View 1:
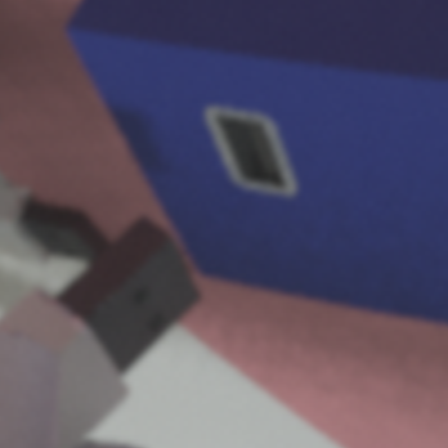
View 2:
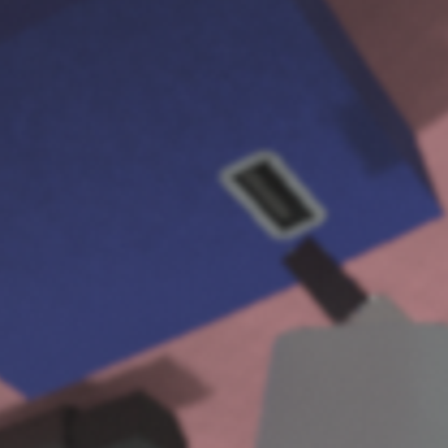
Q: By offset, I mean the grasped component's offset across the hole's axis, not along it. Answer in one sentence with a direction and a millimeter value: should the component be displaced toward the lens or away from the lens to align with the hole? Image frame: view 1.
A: It should be displaced 1.8 mm toward the lens.
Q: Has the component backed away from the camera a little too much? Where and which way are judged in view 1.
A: Yes
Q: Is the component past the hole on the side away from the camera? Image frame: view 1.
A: Yes
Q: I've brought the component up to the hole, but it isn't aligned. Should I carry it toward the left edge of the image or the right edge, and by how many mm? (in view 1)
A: The right edge, 3.1 mm
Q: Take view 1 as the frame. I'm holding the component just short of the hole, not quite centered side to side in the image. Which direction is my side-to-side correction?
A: Rightward.
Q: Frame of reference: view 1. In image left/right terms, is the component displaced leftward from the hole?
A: Yes
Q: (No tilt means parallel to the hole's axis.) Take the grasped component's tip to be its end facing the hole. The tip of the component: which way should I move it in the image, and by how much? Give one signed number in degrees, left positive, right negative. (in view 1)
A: 20.9°
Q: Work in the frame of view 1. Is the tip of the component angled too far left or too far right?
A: Too far right
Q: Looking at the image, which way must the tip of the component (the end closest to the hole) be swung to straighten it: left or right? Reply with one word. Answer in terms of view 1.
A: left
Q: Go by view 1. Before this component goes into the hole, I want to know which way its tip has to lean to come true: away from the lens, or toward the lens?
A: Away from the lens
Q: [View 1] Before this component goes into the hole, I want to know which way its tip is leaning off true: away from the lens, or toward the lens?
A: Toward the lens
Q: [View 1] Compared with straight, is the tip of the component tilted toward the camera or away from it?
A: The tip is tilted 5.7° toward the camera.
